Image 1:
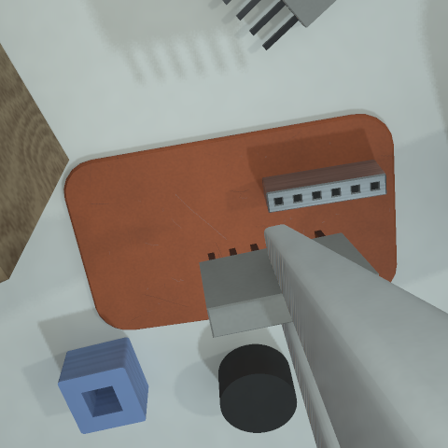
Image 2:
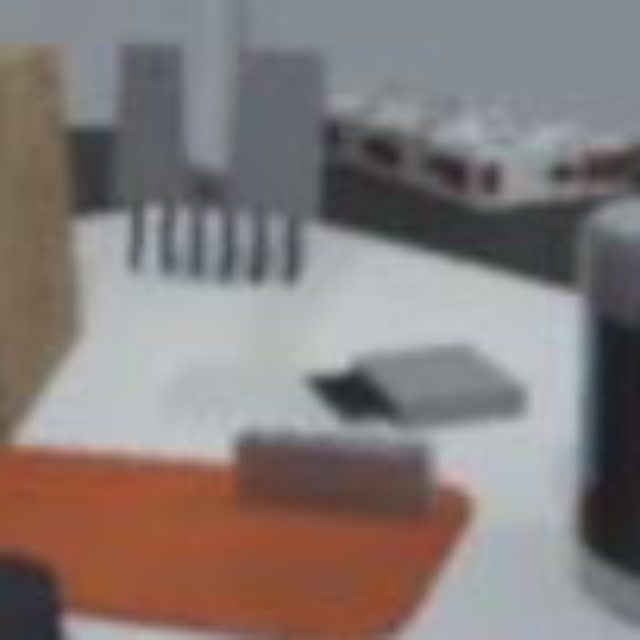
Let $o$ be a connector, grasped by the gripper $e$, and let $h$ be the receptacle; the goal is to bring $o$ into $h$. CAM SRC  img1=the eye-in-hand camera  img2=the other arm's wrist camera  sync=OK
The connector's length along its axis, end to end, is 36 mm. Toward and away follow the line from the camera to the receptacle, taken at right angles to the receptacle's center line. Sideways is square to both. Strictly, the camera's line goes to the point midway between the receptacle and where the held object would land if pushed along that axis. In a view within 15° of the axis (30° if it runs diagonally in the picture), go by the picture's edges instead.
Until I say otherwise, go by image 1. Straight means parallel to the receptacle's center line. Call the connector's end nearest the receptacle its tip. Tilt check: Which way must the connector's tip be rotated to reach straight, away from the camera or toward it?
The tip must be rotated 7° toward the camera.
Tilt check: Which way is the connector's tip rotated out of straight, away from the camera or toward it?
The tip is rotated 7° away from the camera.
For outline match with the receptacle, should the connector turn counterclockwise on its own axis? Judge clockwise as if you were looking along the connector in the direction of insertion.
no
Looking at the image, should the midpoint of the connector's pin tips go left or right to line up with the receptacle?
right
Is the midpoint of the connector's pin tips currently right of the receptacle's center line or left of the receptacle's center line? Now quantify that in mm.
18.5 mm left
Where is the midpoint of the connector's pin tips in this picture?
(264, 244)
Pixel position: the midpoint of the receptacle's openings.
(326, 194)
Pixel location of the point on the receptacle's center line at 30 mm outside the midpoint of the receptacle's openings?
(351, 244)
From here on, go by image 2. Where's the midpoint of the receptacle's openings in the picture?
(333, 440)
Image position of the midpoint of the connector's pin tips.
(211, 278)
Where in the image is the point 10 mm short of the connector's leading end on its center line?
(214, 214)
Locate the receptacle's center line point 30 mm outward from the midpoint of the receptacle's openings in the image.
(326, 250)
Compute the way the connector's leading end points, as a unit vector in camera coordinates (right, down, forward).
[-0.04, 0.97, 0.25]
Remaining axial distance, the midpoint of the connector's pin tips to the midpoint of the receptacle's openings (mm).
24.9 mm
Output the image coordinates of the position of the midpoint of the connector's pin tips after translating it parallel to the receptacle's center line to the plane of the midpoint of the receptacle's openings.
(220, 429)
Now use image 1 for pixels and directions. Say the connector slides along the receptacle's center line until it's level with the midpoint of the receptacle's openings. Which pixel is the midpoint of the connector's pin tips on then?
(254, 203)
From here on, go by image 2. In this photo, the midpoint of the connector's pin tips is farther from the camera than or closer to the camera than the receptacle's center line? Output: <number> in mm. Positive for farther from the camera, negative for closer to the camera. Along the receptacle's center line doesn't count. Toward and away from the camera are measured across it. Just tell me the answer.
7.2
